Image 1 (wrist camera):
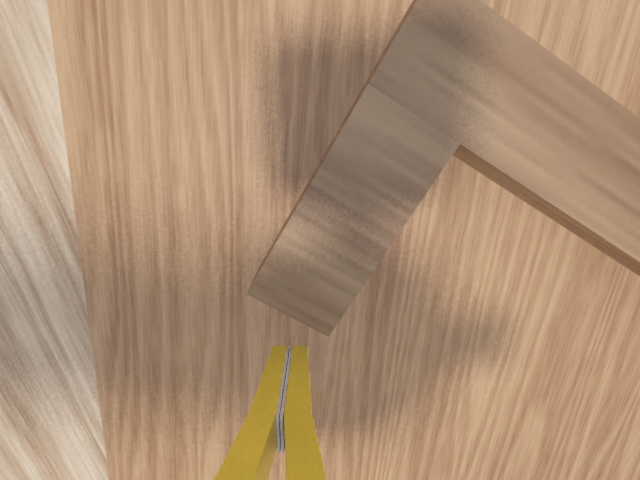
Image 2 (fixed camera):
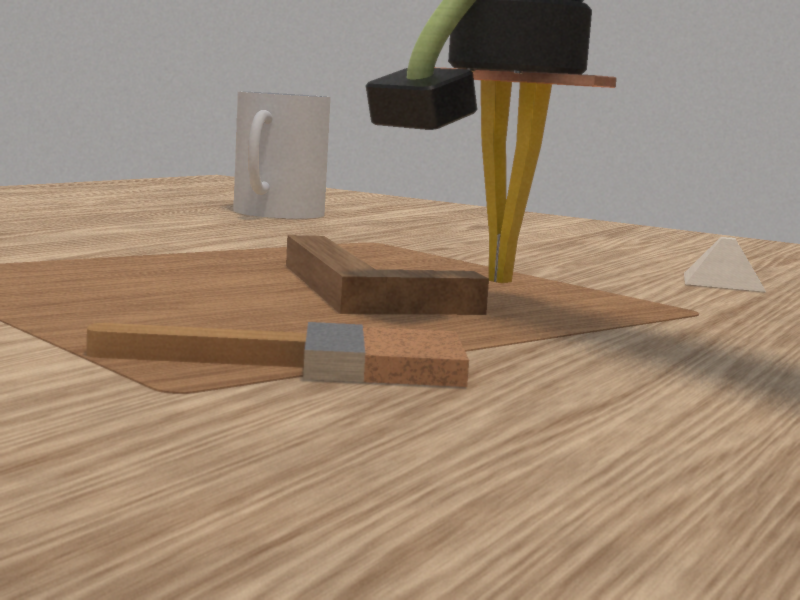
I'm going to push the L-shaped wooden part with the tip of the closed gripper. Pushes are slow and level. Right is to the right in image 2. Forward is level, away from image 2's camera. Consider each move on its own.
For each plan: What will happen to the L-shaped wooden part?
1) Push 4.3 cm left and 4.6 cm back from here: It slides, and turns clockwise by about 25° (seen from above).
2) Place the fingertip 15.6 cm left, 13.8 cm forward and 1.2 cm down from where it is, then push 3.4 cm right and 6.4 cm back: It slides along with almost no turn.
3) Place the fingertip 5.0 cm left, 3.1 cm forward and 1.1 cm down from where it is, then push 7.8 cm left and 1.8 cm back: It slides, and turns counterclockwise by about 20° (seen from above).
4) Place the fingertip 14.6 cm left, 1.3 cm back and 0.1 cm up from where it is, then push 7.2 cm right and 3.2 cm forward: It slides, and turns counterclockwise by about 20° (seen from above).
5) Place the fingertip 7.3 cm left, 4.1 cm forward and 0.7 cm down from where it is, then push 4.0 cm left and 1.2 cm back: It slides, and turns counterclockwise by about 20° (seen from above).
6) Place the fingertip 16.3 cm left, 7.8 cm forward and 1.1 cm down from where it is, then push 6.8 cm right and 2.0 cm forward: It slides, and turns clockwise by about 20° (seen from above).
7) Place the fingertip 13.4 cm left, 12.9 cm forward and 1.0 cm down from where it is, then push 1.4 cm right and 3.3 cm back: It slides along with almost no turn.
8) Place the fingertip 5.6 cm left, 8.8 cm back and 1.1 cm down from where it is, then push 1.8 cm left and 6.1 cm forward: It slides along with almost no turn.
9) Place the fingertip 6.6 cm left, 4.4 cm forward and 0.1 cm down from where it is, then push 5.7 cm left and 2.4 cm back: It slides, and turns counterclockwise by about 25° (seen from above).
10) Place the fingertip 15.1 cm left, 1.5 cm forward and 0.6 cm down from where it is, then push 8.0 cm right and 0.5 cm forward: It slides along with almost no turn.
